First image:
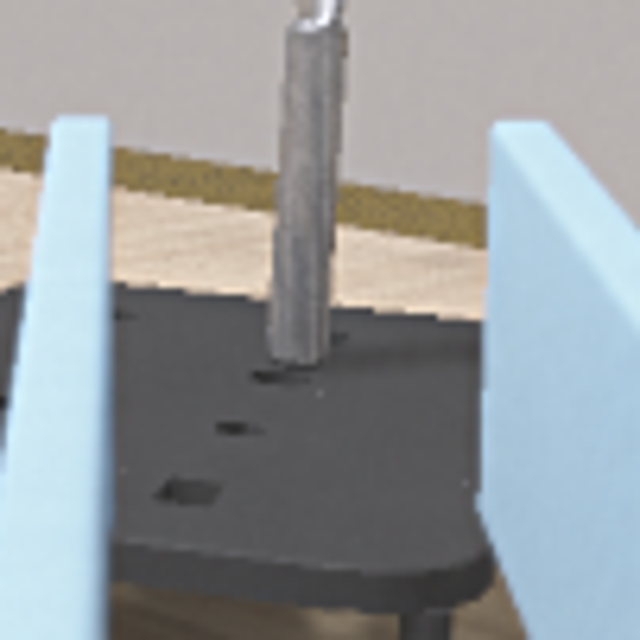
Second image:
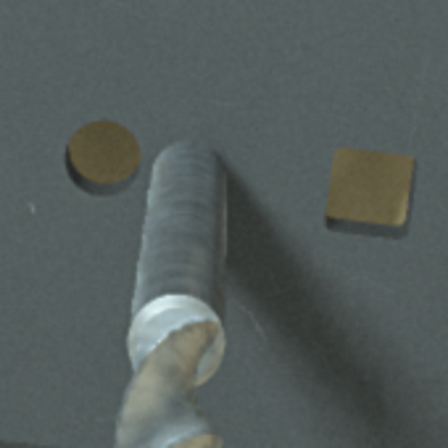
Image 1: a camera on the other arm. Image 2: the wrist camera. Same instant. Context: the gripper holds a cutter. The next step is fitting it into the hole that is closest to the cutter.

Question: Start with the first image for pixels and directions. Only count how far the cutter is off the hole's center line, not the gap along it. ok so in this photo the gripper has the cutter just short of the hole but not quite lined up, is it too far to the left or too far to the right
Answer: too far to the right

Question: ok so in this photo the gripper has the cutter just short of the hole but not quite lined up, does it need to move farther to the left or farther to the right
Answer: farther to the left

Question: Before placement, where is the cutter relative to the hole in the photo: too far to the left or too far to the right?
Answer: It's too far to the right.

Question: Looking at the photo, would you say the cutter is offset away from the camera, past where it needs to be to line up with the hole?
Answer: Yes

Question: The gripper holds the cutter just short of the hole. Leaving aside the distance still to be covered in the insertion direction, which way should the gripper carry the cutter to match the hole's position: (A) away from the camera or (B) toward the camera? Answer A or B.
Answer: B

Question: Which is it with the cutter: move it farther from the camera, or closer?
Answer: Move it closer to the camera, 9.1 mm.
